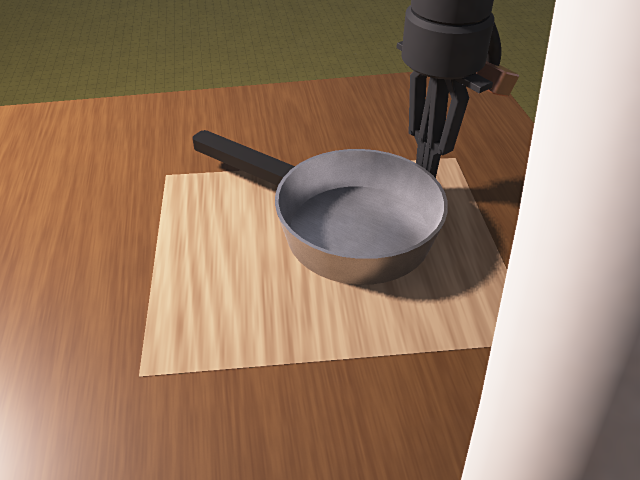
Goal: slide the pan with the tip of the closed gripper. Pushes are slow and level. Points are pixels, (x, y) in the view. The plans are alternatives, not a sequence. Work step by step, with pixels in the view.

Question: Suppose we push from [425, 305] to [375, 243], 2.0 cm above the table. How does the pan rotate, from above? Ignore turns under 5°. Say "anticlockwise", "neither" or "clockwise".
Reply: Center of mass: [351, 217]
Looking along the push, its line passes 0.1 cm left of the center of mass.
That leaves almost no lever to turn it.
Answer: neither

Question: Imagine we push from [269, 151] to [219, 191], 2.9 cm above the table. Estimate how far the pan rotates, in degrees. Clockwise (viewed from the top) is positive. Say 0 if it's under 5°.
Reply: Center of mass: [351, 217]
Looking along the push, its line passes 12.3 cm right of the center of mass.
Pushing on the right turns it counterclockwise.
Answer: -30

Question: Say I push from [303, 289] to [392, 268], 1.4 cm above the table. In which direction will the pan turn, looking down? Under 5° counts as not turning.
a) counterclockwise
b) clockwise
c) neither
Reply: Center of mass: [351, 217]
Looking along the push, its line passes 7.6 cm right of the center of mass.
Pushing on the right turns it counterclockwise.
Answer: a
